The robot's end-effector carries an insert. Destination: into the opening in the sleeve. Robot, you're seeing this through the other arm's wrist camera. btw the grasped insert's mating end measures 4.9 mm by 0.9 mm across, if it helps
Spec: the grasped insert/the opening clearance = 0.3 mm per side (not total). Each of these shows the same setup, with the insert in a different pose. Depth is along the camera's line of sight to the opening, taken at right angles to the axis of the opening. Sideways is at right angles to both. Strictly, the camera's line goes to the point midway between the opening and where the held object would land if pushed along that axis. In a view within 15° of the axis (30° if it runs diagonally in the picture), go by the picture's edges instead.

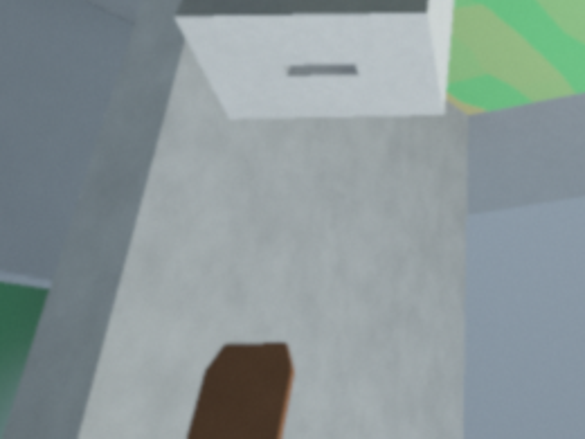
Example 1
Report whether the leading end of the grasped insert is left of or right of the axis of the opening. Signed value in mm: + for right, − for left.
0
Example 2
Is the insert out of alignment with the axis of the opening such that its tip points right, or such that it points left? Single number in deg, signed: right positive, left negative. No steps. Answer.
0
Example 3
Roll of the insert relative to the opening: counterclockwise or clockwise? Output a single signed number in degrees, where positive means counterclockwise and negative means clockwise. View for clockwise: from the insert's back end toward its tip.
0
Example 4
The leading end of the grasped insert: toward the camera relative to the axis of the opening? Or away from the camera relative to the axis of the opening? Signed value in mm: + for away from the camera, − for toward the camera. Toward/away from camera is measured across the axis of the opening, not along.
0
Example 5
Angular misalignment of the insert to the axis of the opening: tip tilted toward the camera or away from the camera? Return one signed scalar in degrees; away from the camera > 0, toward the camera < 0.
0
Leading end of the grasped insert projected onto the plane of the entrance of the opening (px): (320, 70)
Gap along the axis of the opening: 19 mm

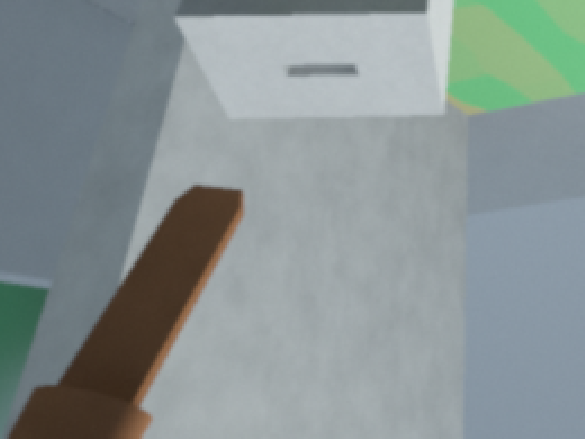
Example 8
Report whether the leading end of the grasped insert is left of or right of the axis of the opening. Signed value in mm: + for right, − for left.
-5
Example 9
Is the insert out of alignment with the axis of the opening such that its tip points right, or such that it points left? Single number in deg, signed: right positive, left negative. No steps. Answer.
13
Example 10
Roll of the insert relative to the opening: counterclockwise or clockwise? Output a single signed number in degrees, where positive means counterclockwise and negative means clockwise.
5
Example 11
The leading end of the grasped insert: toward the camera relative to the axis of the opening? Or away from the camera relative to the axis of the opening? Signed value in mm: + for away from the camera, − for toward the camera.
3
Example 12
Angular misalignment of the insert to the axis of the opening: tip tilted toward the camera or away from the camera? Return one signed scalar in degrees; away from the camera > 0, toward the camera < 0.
3
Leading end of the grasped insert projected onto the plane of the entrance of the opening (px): (254, 78)
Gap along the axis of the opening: 9 mm

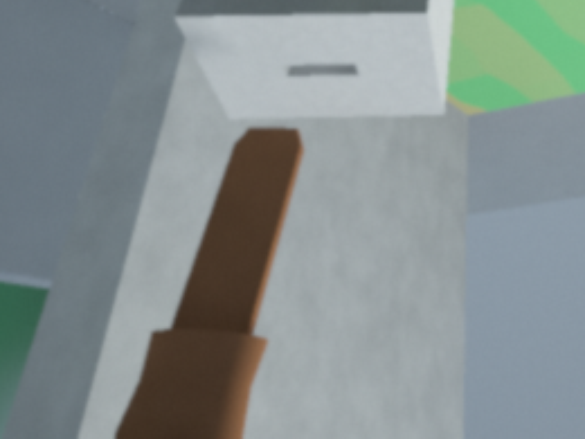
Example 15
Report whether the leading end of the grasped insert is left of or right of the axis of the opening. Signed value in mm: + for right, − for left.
-2
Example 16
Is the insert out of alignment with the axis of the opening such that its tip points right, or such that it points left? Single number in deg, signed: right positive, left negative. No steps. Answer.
2
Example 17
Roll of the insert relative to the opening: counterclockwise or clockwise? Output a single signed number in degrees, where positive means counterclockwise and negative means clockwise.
4
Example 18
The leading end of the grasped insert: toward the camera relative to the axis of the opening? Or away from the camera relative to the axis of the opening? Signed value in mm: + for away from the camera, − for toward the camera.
1
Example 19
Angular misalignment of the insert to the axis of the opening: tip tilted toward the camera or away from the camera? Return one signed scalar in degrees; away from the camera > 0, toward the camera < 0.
-6
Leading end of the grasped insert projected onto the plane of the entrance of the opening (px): (290, 72)
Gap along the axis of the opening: 5 mm

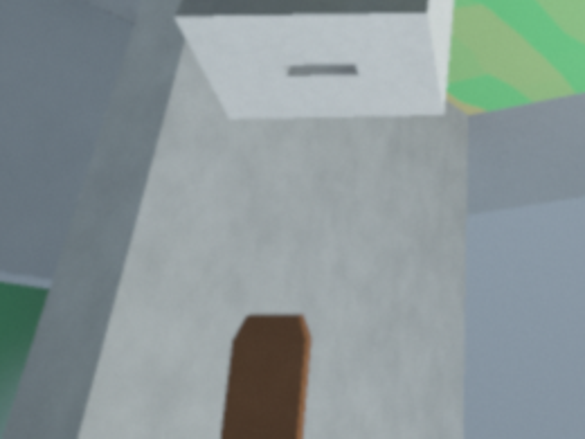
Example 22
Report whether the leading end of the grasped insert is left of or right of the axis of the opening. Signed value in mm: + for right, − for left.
1
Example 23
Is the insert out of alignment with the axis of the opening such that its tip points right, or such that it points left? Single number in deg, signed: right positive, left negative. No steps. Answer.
-8
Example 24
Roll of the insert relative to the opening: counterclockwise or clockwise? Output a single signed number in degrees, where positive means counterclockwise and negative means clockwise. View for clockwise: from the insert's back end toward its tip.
10
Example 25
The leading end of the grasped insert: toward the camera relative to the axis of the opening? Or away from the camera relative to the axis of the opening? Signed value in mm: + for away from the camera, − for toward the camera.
3
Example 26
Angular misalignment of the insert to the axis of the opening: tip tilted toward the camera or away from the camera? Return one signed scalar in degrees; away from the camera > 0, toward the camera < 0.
-23
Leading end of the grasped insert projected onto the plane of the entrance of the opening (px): (325, 89)
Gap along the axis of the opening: 16 mm

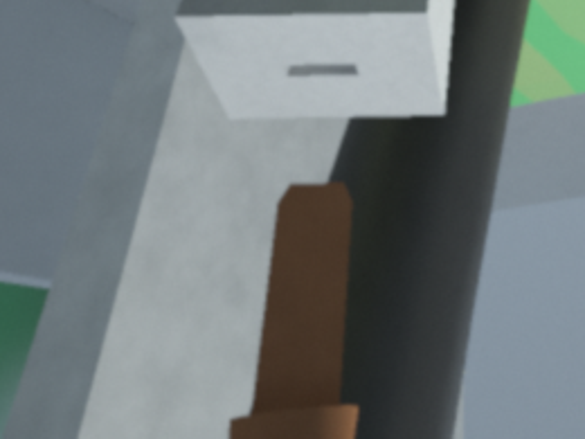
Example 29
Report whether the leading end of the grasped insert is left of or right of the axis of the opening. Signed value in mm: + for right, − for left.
1
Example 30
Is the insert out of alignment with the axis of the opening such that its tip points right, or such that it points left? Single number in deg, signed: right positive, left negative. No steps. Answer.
-7
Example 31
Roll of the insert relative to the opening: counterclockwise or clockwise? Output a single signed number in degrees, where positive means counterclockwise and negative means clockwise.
-15
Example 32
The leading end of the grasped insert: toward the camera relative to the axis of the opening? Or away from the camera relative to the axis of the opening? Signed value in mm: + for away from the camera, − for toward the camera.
1
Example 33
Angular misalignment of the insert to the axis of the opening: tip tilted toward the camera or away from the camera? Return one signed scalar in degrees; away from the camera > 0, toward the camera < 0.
-6
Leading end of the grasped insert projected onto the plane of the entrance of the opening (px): (339, 78)
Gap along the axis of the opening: 9 mm

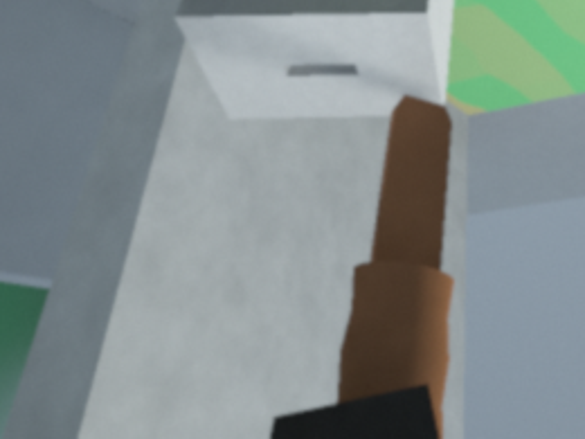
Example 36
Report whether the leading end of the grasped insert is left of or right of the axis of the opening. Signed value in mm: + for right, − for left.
8
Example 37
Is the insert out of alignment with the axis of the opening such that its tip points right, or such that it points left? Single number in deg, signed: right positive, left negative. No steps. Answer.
0
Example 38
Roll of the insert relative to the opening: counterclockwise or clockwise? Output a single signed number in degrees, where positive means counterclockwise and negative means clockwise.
-31
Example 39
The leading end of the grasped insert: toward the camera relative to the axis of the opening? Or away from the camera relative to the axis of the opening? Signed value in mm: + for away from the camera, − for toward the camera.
2
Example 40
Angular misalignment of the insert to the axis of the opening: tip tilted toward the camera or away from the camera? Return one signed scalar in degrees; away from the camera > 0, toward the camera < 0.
0
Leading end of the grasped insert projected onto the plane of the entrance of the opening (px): (424, 93)
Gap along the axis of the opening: 1 mm

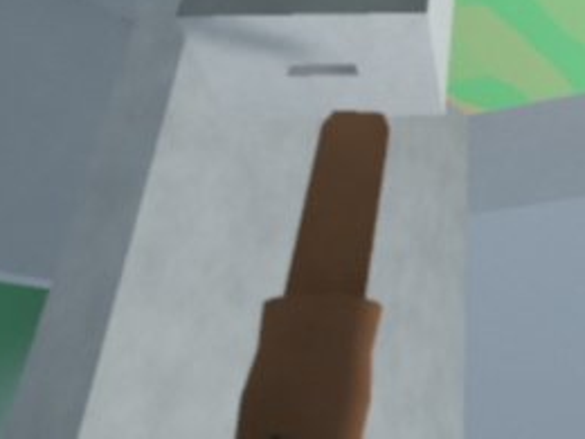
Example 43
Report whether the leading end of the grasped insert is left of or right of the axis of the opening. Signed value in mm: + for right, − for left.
3
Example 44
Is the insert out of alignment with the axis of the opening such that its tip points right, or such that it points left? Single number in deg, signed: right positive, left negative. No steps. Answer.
0
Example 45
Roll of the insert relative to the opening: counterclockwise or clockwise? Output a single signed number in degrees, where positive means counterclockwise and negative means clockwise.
-8
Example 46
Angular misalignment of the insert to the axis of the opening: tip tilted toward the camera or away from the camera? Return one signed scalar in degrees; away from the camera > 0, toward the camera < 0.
1
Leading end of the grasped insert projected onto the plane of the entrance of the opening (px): (366, 70)
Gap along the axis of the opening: 4 mm

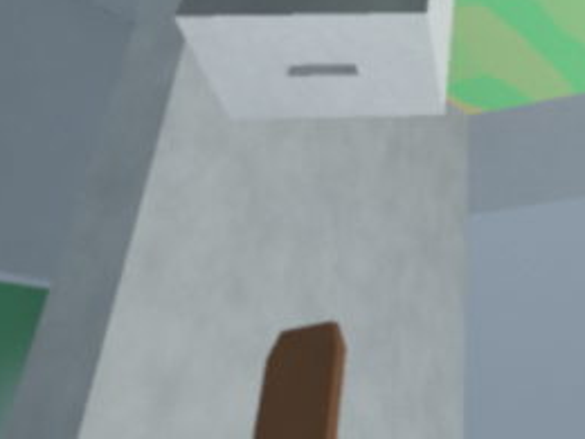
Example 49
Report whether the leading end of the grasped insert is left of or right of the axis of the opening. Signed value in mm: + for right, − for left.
3
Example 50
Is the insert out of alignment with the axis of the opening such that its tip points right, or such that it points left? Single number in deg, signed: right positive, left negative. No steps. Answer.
-3
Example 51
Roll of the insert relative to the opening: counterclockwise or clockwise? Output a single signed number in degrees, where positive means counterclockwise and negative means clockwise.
26
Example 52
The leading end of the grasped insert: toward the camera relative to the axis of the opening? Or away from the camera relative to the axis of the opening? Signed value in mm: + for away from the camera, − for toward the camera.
-3
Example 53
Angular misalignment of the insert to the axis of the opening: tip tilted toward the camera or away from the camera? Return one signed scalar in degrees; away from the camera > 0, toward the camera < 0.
-5
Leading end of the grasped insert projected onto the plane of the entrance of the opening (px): (361, 54)
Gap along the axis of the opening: 18 mm
